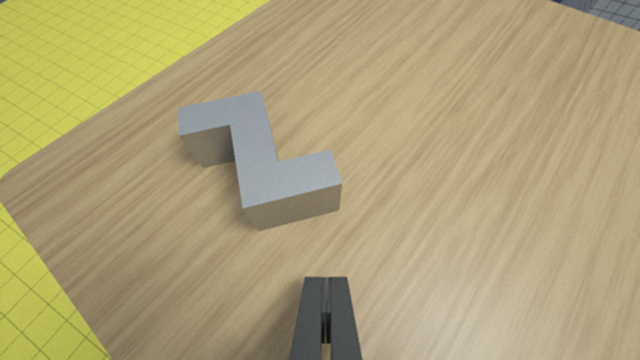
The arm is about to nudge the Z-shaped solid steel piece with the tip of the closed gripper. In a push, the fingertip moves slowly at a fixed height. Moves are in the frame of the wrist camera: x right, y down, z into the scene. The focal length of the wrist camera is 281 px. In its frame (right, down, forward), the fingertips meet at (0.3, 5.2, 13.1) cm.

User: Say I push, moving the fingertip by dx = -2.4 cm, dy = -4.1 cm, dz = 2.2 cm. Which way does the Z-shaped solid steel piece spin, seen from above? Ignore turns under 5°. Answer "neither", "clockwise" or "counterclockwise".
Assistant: neither

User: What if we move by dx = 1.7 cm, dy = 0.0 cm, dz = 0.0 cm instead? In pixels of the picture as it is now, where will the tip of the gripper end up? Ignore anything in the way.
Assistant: (363, 291)

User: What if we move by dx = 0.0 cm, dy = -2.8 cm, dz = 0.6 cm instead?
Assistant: (325, 229)

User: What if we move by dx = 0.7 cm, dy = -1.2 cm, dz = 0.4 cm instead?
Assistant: (340, 264)

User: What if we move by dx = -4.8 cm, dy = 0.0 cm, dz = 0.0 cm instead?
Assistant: (222, 291)
